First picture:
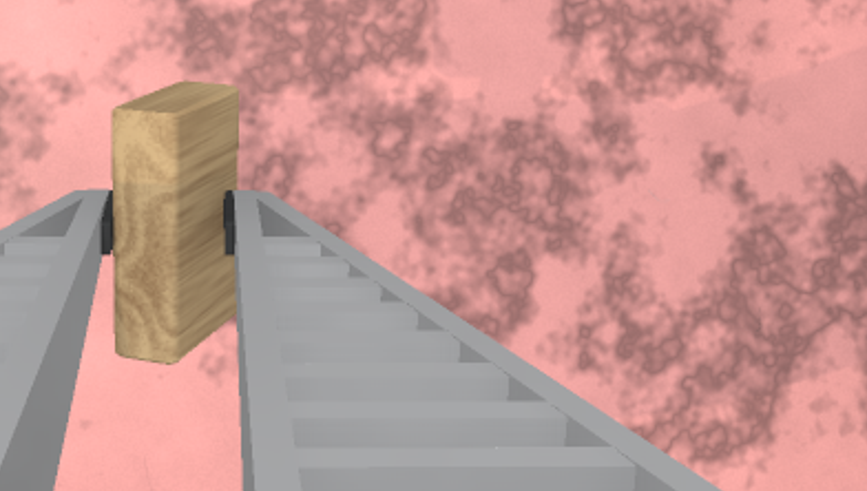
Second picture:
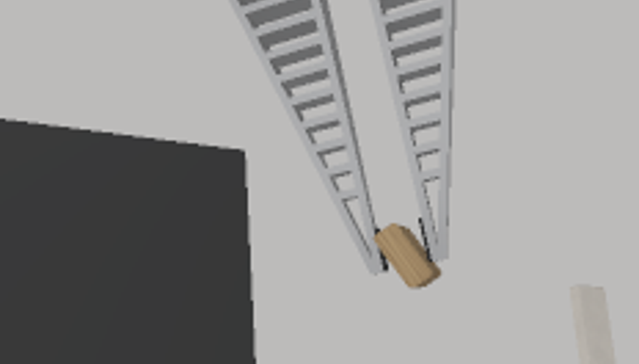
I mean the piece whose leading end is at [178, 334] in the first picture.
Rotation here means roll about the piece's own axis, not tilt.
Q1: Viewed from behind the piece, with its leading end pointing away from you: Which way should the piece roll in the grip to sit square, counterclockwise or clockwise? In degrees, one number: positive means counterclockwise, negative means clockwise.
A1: 23
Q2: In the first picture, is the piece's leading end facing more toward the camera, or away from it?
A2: away
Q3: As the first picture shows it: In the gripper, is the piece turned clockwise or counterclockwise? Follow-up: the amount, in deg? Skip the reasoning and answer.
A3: 23 degrees clockwise
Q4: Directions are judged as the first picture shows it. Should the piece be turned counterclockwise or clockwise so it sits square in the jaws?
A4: counterclockwise
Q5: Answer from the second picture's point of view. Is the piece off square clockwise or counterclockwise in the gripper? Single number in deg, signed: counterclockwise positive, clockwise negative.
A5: 23
